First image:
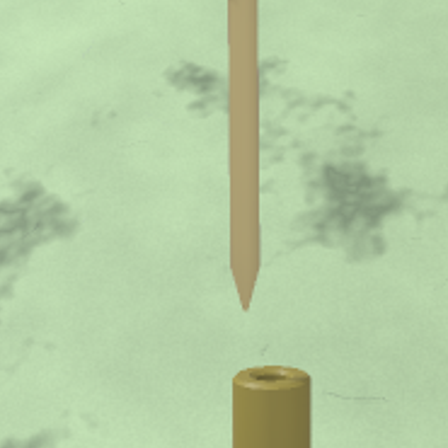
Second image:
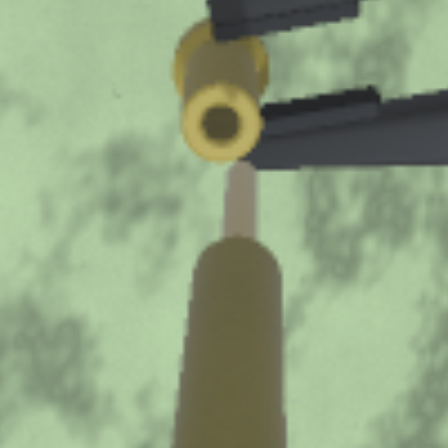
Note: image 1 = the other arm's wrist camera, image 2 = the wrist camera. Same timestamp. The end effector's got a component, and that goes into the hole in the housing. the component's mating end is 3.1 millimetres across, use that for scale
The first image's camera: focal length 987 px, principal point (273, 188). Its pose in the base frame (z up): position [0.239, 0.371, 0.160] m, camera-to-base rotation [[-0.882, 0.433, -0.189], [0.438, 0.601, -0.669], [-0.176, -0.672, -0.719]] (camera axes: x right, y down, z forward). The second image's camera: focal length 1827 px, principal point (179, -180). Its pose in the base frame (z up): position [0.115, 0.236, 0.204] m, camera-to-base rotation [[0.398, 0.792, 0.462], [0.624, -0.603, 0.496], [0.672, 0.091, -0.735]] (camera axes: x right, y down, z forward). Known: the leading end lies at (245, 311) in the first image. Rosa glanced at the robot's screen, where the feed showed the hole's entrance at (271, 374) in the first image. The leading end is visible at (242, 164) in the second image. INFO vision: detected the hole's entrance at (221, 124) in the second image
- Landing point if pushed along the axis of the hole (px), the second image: (241, 145)

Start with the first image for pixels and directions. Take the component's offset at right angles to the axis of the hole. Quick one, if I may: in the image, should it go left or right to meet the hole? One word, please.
right
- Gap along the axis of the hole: 7.1 mm
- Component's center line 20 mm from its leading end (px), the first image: (243, 116)

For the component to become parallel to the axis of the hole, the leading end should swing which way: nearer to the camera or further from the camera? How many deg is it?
1° further
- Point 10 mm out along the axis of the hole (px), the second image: (220, 148)
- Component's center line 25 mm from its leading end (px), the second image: (238, 242)
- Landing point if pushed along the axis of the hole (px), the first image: (246, 379)

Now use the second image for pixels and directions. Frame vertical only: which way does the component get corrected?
Toward the top

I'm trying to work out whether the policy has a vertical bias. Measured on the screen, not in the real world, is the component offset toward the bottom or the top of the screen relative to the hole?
Bottom
